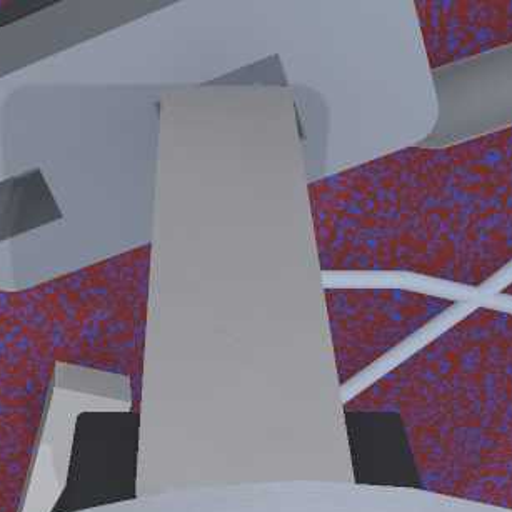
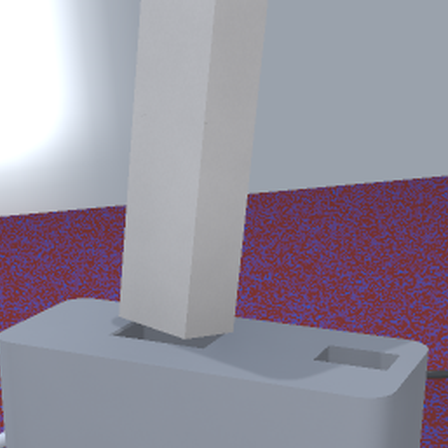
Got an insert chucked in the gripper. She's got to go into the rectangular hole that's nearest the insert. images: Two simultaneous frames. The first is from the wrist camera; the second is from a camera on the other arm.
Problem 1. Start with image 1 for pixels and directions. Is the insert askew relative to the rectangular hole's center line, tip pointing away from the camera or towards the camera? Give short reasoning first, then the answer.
Tip at (225,127)
50 mm back along its center line: (230,251)
If it were straight, that would be at (234,221)
The difference has a component of 30.5 px away from the camera
At about 5.27 px/mm, that's 30.5 / 5.27 = 5.8 mm
Its back end leans asin(5.8 / 50) = 7° that way, so its tip points towards the camera
Answer: towards
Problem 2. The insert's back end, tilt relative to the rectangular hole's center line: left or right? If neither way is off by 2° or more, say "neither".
neither
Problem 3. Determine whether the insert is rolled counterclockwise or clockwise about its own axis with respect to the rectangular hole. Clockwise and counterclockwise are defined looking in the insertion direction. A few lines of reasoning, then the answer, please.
Across its tip, its midline runs from (162,126) to (287,127)
Matched to the rectangular hole, that would run from (167,148) to (284,105)
So it's rolled about 22° clockwise
Answer: clockwise
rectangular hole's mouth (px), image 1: (230,121)
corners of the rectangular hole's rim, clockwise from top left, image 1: (156,105), (276,56), (302,137), (187,182)
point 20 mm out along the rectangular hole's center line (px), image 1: (233,154)
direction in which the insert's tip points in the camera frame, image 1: [0.01, -0.68, 0.73]
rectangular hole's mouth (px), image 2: (171,331)
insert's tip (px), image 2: (175,324)
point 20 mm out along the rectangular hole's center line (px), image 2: (170,259)
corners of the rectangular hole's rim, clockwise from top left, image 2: (112,334), (143,316), (229,328), (202,347)
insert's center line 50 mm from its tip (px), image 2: (191,136)
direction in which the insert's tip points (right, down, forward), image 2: [-0.08, 0.95, 0.31]
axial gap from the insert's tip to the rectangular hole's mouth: 2.2 mm
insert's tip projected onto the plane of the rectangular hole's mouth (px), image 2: (175,331)
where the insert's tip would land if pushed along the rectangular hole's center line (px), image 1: (224,123)
